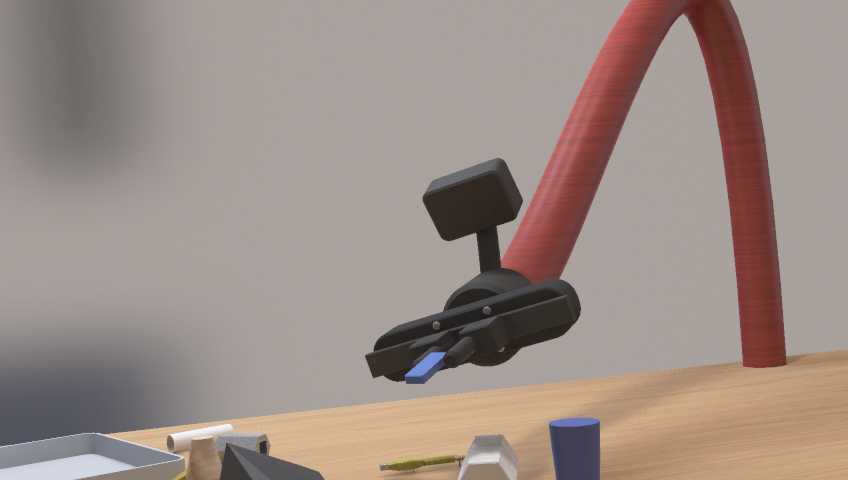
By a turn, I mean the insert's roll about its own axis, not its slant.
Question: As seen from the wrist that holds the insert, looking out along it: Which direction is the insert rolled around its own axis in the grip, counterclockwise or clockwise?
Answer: counterclockwise

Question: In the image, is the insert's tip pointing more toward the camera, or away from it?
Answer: toward

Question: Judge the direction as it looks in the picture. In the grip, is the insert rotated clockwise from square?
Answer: yes

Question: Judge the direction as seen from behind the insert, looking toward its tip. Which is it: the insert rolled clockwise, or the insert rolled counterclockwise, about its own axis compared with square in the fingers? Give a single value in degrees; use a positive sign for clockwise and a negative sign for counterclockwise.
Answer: -14
